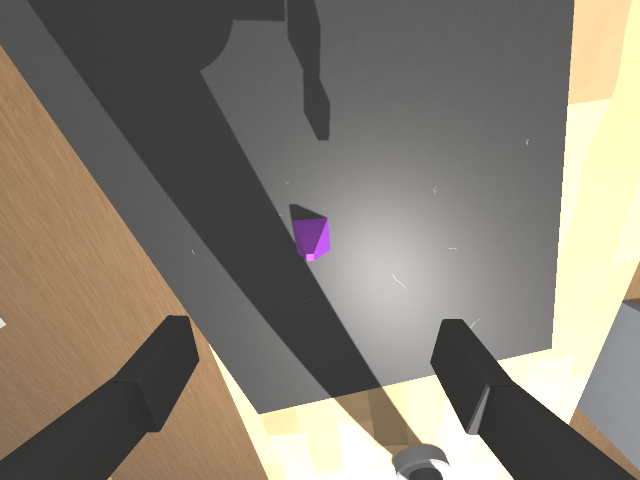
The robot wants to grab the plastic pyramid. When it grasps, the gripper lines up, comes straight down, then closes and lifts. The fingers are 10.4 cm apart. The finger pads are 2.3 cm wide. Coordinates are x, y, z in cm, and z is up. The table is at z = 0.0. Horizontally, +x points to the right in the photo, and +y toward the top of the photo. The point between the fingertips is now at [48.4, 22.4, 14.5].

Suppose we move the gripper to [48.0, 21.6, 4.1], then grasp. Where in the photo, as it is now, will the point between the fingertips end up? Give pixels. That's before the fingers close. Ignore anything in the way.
[312, 252]

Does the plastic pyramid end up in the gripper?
Yes
